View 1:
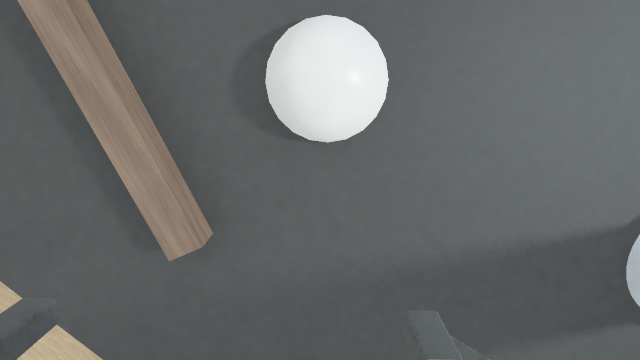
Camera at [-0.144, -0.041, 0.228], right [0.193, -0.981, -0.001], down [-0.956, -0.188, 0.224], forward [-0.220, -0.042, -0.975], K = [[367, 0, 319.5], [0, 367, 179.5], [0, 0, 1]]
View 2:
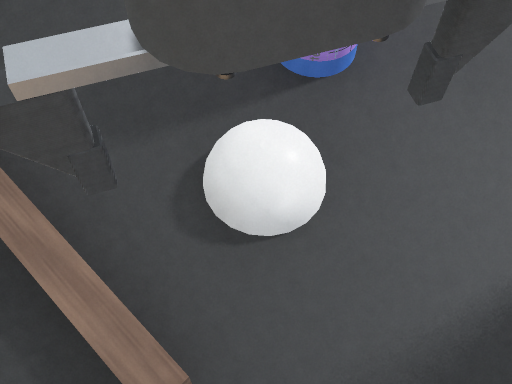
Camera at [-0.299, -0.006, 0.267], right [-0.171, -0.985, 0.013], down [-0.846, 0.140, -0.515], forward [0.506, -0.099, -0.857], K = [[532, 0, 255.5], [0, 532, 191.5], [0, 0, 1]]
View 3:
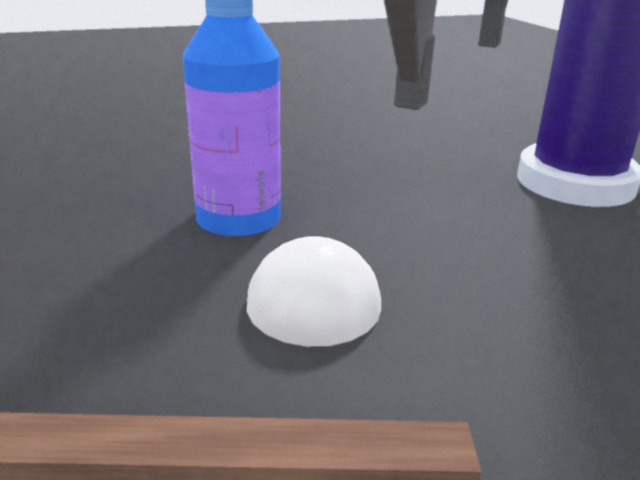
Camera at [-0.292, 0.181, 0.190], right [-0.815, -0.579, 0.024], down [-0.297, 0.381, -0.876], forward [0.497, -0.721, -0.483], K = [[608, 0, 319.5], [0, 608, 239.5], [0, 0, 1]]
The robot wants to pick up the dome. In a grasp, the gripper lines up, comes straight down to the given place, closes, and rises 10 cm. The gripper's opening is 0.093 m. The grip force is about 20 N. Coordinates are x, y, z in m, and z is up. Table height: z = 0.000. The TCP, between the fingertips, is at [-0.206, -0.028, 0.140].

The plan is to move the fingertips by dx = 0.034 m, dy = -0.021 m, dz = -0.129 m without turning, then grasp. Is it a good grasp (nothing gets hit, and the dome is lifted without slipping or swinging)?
No

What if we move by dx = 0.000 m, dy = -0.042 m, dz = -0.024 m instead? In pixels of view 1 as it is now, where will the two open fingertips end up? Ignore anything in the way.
[233, 291] and [507, 300]

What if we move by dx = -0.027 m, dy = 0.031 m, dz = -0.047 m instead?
[59, 290] and [288, 298]

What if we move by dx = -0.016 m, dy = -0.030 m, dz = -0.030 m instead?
[198, 317] and [454, 325]

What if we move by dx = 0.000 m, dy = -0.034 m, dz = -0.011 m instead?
[198, 309] and [505, 320]
